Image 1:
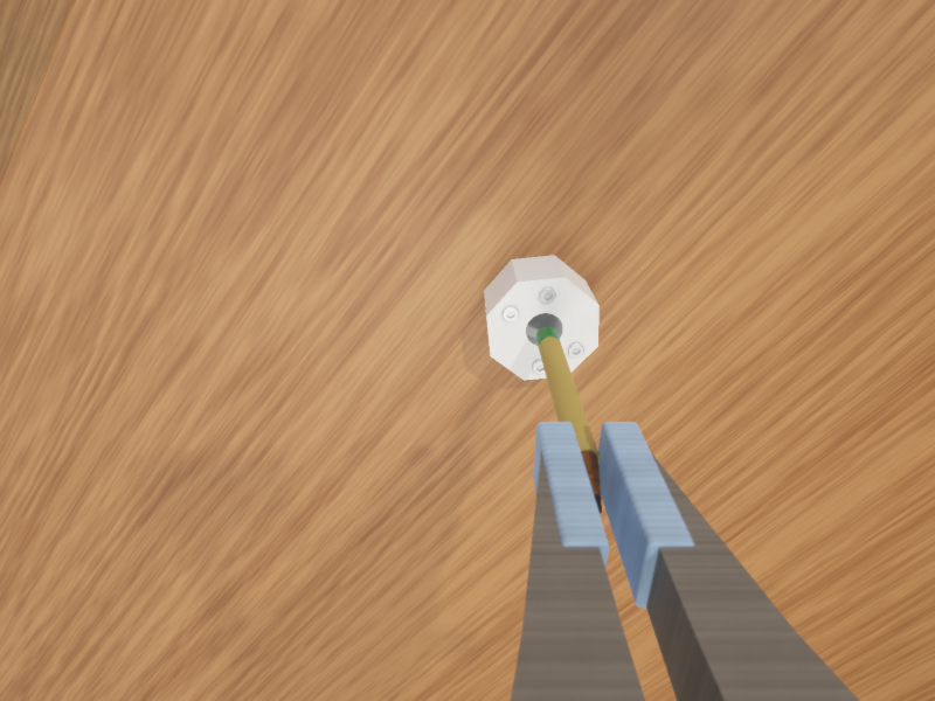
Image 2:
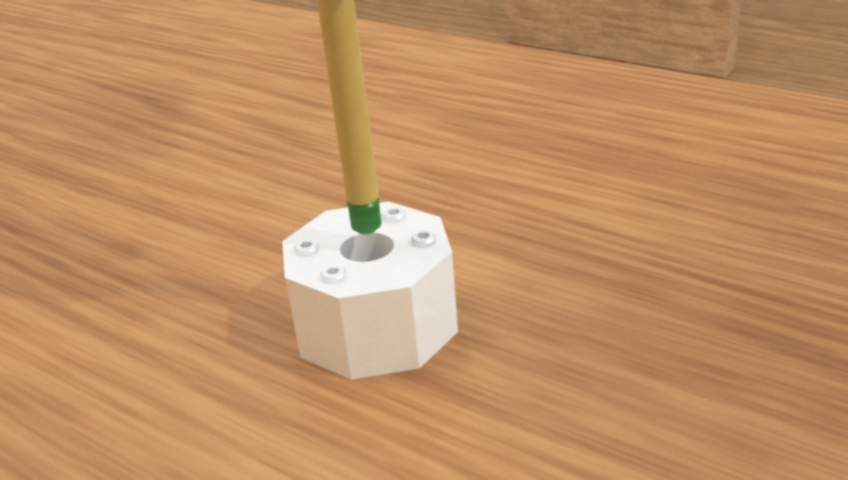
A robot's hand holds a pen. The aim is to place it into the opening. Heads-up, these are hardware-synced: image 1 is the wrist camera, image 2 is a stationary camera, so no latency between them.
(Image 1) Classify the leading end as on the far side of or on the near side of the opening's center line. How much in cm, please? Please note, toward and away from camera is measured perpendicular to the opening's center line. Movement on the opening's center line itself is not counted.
near side, 0.06 cm
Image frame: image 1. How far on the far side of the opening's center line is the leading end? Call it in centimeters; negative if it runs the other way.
-0.06
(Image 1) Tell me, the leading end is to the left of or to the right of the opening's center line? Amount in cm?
right, 0.02 cm
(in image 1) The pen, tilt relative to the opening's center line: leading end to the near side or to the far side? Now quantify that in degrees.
0 deg
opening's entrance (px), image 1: (544, 330)
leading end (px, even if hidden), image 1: (546, 335)
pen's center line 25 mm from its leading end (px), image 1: (556, 369)
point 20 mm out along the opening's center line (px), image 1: (552, 355)
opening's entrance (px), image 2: (366, 246)
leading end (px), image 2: (366, 227)
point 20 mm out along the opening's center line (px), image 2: (357, 178)
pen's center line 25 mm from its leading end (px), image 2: (354, 138)
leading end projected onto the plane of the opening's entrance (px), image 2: (369, 246)
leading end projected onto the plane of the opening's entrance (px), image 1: (544, 328)
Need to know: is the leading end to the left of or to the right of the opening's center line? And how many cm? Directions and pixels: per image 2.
right, 0.06 cm
